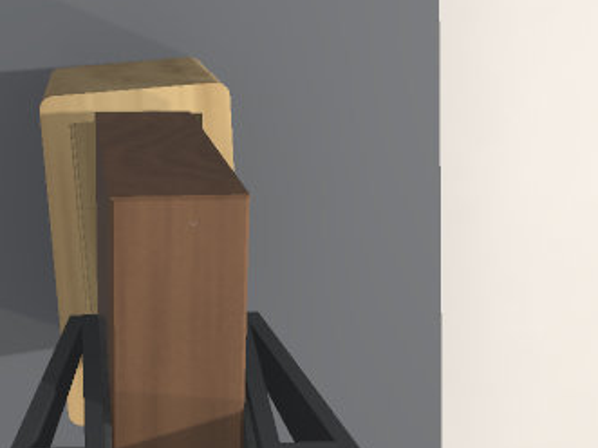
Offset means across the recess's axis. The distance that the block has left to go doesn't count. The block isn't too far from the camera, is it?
No, it isn't.
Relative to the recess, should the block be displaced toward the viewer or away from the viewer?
Away from the viewer
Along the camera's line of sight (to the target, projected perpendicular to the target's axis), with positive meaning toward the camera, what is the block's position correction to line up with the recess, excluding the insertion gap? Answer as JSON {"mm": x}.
{"mm": -5.3}
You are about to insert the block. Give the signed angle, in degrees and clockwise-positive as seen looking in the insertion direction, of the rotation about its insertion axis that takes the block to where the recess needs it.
-4°
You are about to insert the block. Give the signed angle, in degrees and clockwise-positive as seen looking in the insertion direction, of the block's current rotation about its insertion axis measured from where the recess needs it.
+4°
